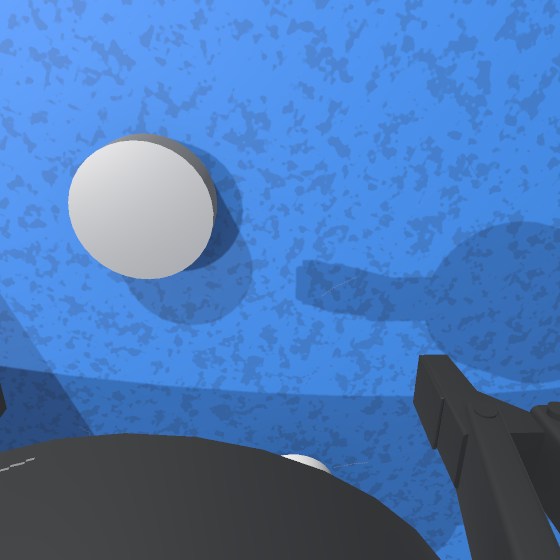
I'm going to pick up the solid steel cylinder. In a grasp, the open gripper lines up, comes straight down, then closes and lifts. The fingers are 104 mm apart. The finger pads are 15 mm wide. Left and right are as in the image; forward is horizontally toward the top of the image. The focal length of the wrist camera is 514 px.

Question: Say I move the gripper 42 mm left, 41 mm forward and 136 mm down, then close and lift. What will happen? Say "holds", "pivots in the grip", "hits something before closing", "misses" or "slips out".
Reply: slips out

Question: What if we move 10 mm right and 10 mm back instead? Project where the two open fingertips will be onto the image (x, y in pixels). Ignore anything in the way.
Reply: [48, 416] and [449, 410]
